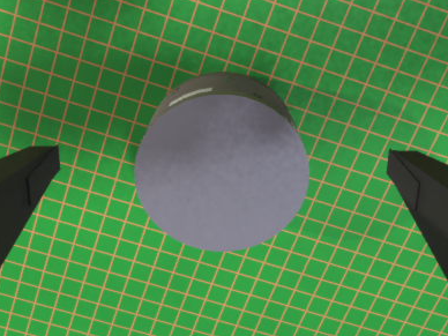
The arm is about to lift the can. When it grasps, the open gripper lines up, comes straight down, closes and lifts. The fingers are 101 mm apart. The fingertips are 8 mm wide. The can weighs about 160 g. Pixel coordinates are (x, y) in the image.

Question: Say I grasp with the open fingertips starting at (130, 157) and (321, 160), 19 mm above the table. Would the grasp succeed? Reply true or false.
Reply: true
